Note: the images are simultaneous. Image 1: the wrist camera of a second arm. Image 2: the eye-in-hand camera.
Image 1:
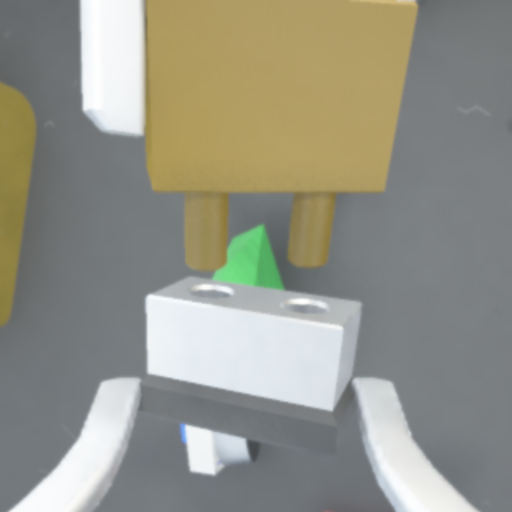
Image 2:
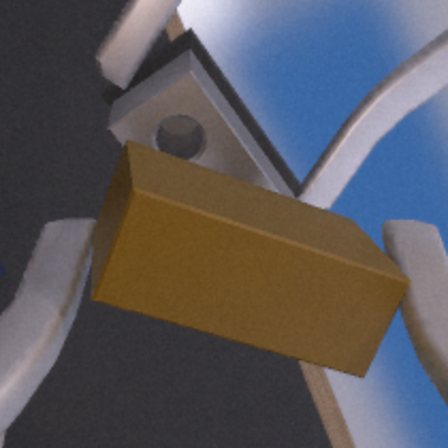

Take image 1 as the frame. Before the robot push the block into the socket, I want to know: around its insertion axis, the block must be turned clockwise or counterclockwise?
Clockwise

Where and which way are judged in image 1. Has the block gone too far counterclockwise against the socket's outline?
Yes

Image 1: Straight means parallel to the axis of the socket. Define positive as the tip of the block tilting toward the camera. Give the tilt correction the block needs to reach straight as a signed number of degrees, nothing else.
9.0

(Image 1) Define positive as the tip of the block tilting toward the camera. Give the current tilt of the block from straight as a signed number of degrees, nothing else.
-9.0

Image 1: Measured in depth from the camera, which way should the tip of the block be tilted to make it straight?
Toward the camera

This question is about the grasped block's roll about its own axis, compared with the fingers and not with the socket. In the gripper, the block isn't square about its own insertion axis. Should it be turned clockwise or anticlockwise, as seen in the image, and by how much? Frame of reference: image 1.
anticlockwise, 22.2°

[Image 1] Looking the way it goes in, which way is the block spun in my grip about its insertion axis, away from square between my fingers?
Clockwise
